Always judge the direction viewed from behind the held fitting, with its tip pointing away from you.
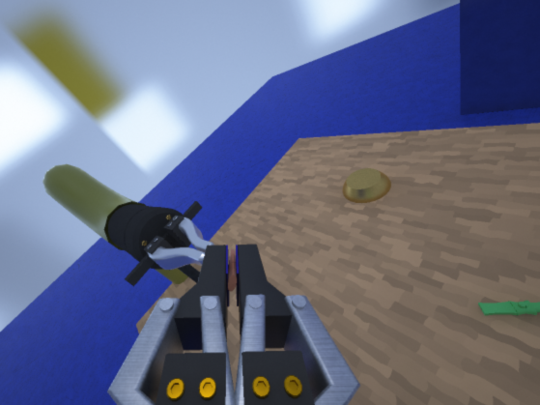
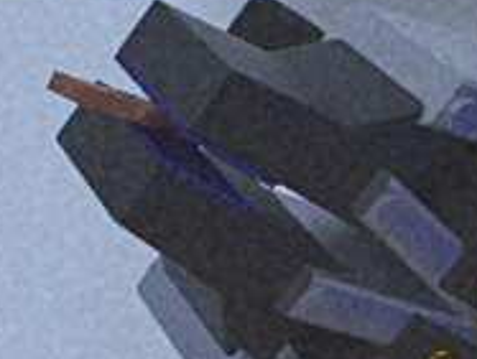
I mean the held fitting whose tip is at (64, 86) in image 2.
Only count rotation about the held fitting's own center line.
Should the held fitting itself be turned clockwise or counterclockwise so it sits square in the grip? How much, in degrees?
counterclockwise, 13°

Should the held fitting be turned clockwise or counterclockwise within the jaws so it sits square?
counterclockwise
